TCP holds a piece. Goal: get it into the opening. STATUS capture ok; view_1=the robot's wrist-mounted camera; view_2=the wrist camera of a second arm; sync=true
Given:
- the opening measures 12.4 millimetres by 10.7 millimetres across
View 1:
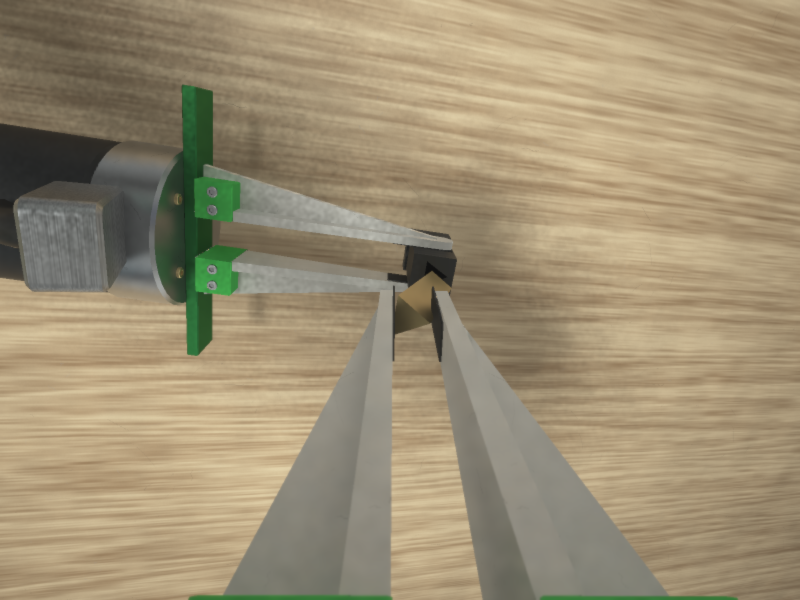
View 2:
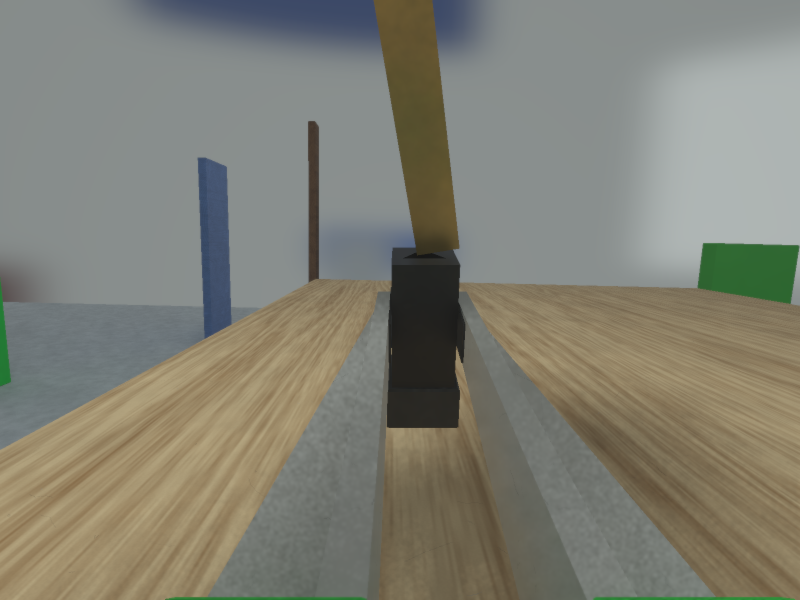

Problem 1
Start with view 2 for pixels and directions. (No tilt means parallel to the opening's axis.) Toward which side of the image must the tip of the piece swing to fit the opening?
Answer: Left
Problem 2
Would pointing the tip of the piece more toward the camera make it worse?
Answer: No
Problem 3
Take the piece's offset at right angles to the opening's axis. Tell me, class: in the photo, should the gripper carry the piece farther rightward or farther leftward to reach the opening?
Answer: It should carry it farther leftward.
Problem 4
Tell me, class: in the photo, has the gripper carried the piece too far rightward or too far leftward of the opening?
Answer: It has carried it too far rightward.
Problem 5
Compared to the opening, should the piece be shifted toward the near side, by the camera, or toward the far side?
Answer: Toward the near side, 3 mm.
